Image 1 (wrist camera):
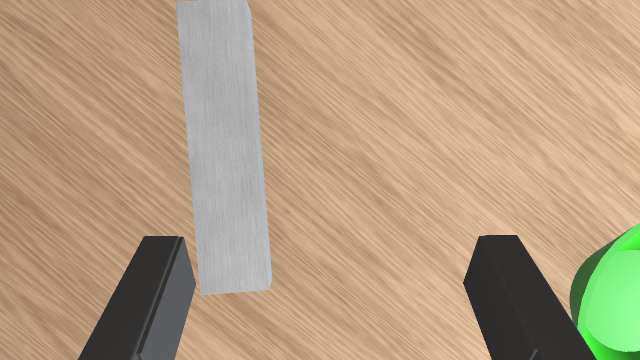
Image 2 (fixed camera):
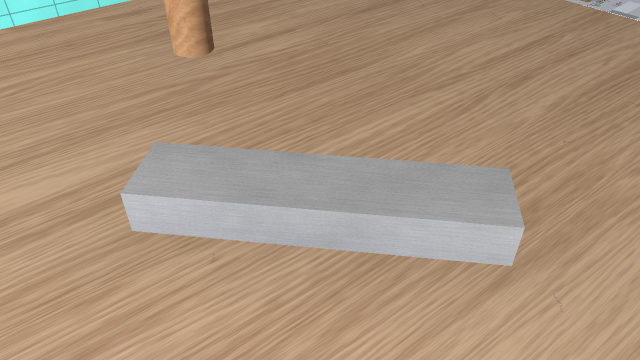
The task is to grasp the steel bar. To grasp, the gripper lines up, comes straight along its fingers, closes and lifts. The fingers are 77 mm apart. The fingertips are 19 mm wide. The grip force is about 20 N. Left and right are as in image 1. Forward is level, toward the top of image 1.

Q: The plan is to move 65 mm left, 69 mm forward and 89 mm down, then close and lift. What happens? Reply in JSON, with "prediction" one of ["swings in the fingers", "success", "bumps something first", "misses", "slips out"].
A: {"prediction": "misses"}

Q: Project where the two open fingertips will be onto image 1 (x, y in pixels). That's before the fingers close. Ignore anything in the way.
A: (110, 79) and (269, 80)

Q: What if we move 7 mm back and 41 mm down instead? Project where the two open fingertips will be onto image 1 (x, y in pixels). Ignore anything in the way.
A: (223, 255) and (427, 254)

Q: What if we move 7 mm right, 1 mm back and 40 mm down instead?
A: (242, 240) and (447, 239)

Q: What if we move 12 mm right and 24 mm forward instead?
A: (233, 174) and (513, 174)

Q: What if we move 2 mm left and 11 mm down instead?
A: (196, 252) and (450, 251)
